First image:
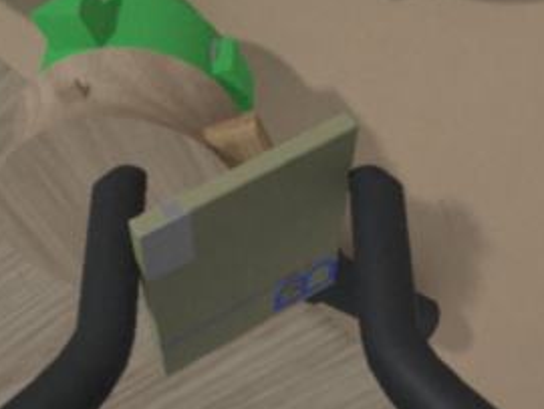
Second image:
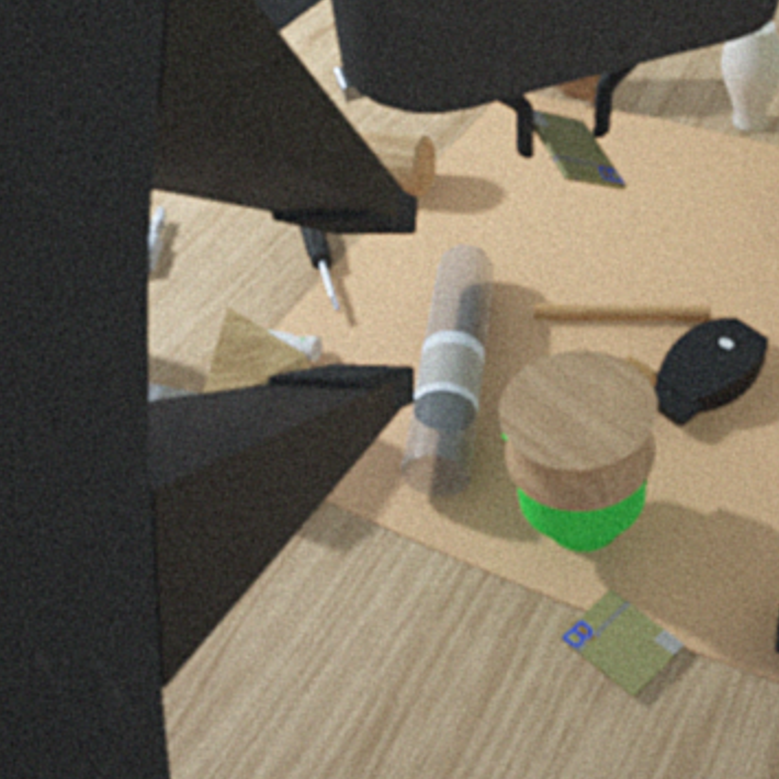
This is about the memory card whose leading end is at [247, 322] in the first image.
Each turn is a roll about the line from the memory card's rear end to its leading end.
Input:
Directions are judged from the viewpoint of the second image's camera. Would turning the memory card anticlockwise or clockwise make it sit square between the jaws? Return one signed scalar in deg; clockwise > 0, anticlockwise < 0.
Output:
-32
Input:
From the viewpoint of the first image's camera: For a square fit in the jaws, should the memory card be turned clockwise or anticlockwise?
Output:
Clockwise
